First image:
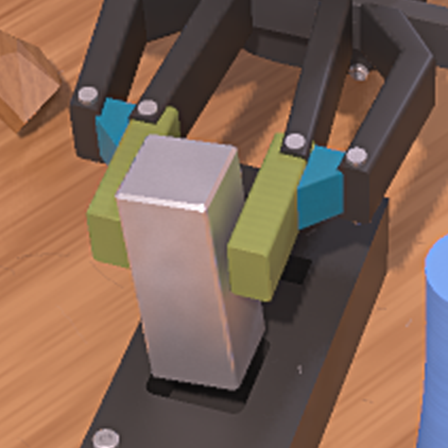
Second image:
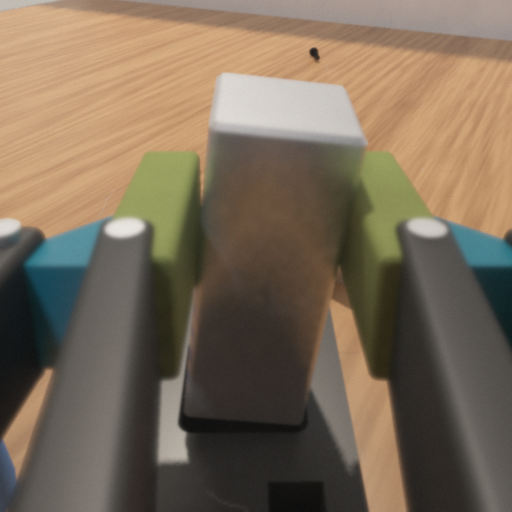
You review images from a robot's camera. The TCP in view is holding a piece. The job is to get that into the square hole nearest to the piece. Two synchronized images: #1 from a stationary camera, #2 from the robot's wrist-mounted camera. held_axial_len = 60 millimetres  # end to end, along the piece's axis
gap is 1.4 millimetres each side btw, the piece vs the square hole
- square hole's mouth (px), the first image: [208, 365]
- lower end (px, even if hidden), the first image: [209, 353]
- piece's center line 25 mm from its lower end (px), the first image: [196, 279]
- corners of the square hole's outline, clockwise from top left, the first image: [177, 316], [273, 339], [240, 416], [142, 391]
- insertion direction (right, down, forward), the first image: [-0.03, 0.63, 0.78]
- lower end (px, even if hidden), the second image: [243, 375]
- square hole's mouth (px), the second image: [243, 381]
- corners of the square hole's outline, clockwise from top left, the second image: [189, 338], [299, 338], [309, 432], [175, 433]
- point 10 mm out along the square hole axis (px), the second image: [243, 344]
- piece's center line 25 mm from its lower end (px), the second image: [258, 279]
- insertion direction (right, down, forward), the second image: [0.00, 0.90, 0.43]
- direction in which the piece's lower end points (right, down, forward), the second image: [-0.11, 0.88, 0.47]
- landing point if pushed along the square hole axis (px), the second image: [243, 386]
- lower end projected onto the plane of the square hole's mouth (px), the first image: [210, 361]
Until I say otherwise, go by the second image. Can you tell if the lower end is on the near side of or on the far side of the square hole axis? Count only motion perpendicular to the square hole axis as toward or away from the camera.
near side
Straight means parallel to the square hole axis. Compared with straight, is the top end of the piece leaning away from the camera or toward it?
Toward
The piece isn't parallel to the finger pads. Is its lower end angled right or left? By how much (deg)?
7° left
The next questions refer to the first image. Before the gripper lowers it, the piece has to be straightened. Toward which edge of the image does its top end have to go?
Right
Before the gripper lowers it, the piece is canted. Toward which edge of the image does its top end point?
Left
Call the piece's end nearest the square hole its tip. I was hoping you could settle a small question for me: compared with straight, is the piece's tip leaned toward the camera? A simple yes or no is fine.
Yes
